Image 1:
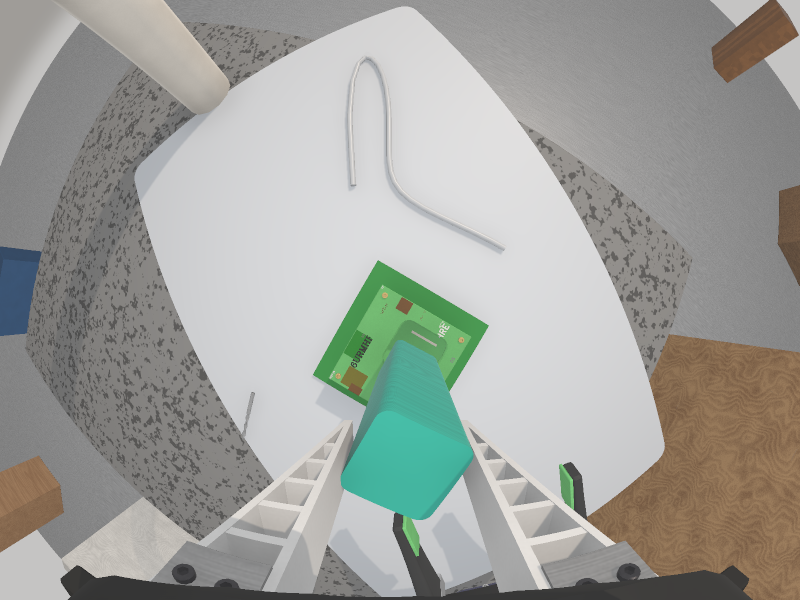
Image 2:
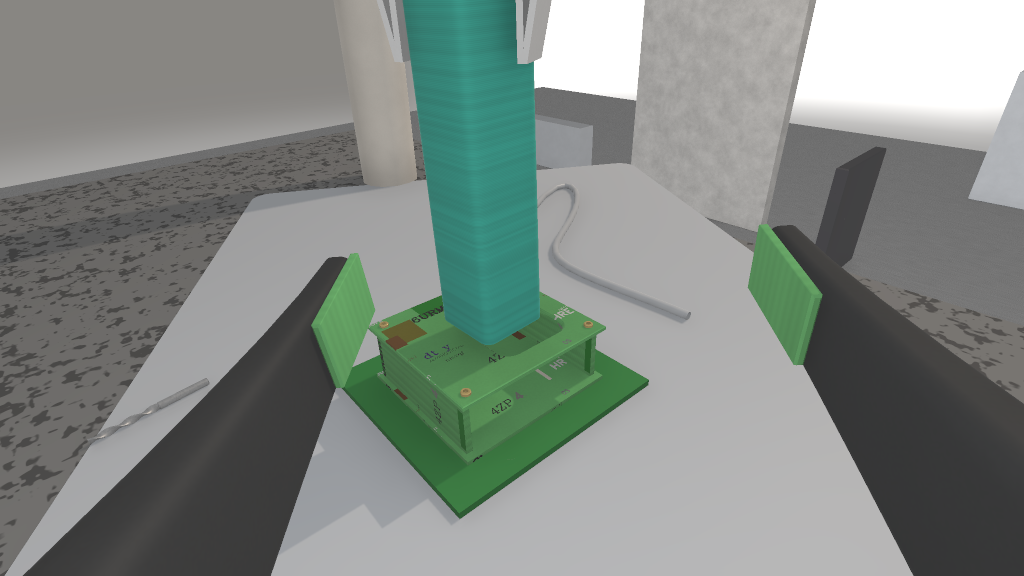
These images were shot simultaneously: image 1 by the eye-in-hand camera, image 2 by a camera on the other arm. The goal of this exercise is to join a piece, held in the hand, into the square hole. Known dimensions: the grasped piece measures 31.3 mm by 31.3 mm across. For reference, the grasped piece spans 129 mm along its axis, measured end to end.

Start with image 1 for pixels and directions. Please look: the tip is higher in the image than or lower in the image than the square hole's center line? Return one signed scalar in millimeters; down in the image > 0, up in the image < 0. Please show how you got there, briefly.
Tip at (407, 368), square hole at (414, 352)
Gap along the axis ≈ 8.9 mm
Pushed straight in, it lands at (407, 365)
Its miss has a component of 12.8 px down in the image
Scale that way ≈ 1.39 px/mm
Offset = 12.8 / 1.39 = 9.2 mm
Answer: 9.2
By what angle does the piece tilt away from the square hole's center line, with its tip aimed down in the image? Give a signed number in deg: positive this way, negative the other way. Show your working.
Tip at (407, 368)
50 mm back along its center line: (407, 390)
If it were straight, that would be at (408, 389)
The difference has a component of 2.0 px down in the image
At about 1.81 px/mm, that's 2.0 / 1.81 = 1.1 mm
Its back end leans asin(1.1 / 50) = 1° that way, so its tip points up in the image
Answer: -1
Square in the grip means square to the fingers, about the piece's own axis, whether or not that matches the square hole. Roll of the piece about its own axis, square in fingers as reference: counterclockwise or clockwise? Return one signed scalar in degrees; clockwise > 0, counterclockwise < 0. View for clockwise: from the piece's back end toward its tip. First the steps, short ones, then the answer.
Across its tip, its midline runs from (386, 357) to (427, 378)
Square in the fingers, that would run from (384, 368) to (430, 368)
So it's rolled about 28° clockwise
Answer: 28
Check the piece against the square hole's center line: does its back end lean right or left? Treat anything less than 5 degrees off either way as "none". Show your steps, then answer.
Tip at (407, 368)
50 mm back along its center line: (407, 390)
If it were straight, that would be at (408, 389)
The difference has a component of 1.3 px left
At about 1.91 px/mm, that's 1.3 / 1.91 = 0.7 mm
Its back end leans asin(0.7 / 50) = 1° that way, so its tip points right
Answer: none
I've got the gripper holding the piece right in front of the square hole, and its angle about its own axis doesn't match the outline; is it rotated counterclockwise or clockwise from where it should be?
It's rotated 2° counterclockwise from where it should be.
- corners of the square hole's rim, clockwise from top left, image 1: (405, 318), (449, 343), (423, 386), (380, 361)
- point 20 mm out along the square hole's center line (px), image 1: (415, 358)
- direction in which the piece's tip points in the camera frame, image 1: [0.03, -0.03, 1.00]
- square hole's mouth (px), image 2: (511, 324)
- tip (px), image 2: (492, 316)
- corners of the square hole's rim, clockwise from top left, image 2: (455, 323), (515, 295), (568, 325), (506, 358)
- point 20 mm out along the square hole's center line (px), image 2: (510, 285)
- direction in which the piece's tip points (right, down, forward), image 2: [0.05, 0.86, 0.51]
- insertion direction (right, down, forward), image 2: [0.03, 0.87, 0.49]
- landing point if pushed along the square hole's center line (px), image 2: (493, 333)
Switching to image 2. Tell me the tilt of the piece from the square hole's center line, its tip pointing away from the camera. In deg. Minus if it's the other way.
1
